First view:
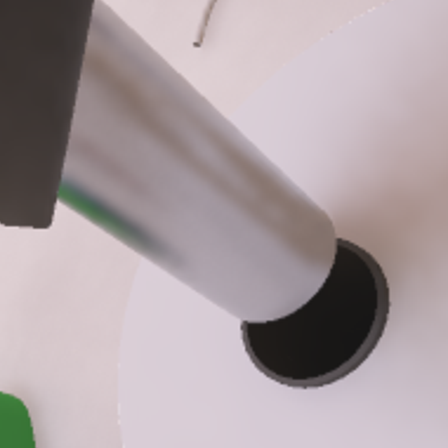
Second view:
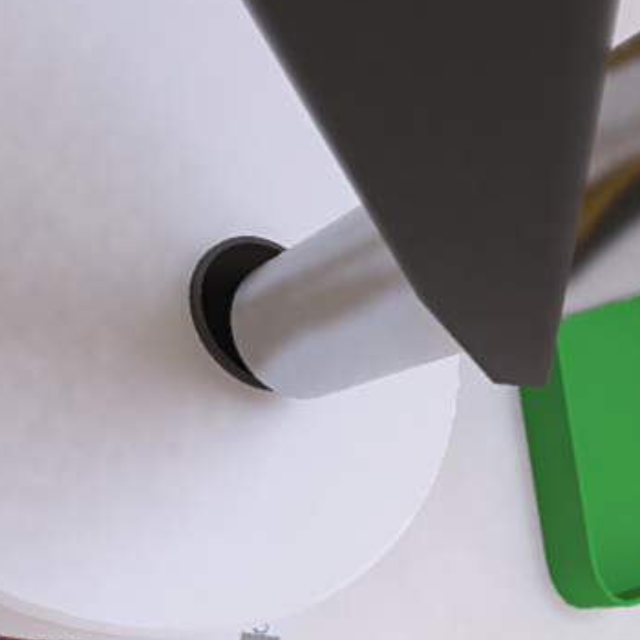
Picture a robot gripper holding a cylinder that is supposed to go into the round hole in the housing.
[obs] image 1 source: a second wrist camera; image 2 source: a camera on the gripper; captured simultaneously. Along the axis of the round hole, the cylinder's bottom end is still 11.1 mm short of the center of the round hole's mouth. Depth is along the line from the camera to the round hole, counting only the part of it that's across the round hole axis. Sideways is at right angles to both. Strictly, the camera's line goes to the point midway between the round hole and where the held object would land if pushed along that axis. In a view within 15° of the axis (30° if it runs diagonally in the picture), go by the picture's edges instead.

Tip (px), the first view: (270, 259)
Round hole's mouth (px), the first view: (307, 310)
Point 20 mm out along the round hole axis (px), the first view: (244, 278)
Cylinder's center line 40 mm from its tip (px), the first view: (134, 152)
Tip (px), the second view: (298, 330)
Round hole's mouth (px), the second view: (268, 312)
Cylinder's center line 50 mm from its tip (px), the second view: (480, 248)
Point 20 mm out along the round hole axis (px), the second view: (330, 280)
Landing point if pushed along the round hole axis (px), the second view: (265, 346)
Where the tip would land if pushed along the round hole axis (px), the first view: (303, 277)
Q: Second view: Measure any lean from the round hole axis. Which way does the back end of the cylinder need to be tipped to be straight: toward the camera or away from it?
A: The back end needs to be tipped away from the camera.
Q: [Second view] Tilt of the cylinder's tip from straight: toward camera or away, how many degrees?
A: Away, 6°
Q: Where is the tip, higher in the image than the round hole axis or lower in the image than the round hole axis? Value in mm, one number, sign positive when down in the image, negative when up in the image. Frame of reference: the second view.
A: 5.1
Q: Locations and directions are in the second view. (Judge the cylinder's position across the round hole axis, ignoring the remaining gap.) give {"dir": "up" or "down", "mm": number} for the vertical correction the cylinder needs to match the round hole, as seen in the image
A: {"dir": "up", "mm": 5.1}
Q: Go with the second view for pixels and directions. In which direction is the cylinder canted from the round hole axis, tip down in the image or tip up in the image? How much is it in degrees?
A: 0 deg
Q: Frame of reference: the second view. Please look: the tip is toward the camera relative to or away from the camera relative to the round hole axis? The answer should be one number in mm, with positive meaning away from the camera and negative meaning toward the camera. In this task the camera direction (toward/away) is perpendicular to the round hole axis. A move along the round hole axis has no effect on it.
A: -4.5
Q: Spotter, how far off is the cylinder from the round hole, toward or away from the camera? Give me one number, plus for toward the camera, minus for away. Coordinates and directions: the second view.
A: +4.5 mm
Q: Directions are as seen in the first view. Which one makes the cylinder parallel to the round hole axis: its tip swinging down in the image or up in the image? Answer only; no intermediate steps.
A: Up
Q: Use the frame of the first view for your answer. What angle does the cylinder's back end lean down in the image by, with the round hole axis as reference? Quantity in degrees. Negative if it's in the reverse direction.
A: -6
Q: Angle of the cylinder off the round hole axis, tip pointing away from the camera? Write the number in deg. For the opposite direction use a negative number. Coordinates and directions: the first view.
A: 0
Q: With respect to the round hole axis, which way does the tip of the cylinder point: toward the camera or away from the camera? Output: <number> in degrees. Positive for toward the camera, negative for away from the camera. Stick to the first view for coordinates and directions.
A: 0
